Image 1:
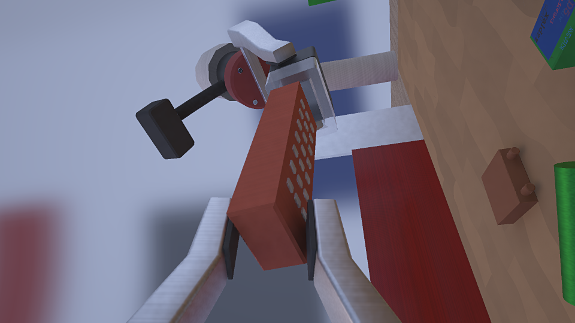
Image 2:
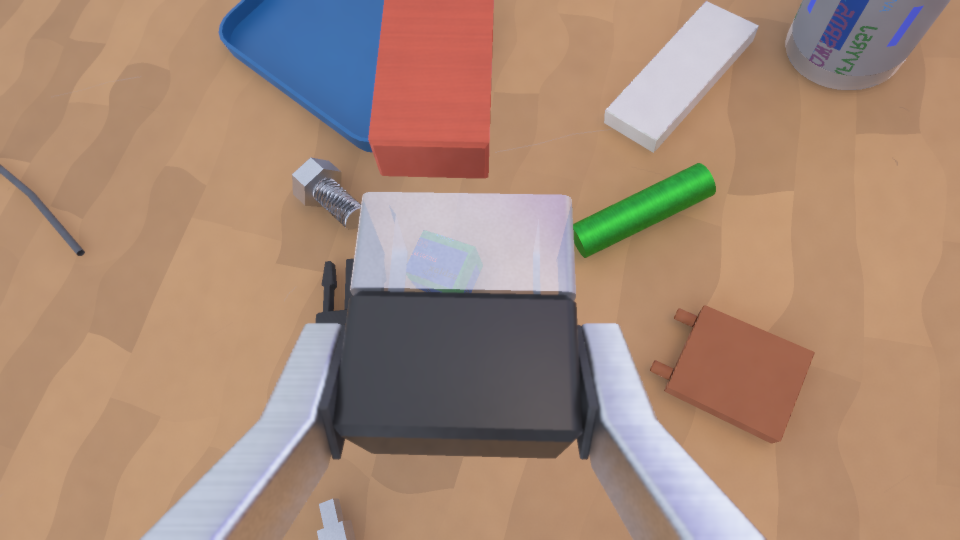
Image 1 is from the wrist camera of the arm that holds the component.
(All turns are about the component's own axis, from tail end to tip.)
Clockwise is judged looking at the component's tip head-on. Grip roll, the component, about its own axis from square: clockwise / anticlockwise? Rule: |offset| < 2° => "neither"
clockwise
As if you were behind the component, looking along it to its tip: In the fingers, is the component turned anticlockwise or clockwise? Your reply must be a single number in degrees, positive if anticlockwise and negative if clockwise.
22.8
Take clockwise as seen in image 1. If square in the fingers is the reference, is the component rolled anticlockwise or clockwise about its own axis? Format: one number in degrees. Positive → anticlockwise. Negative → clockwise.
22.8
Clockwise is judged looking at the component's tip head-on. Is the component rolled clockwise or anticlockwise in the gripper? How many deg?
22.8° clockwise
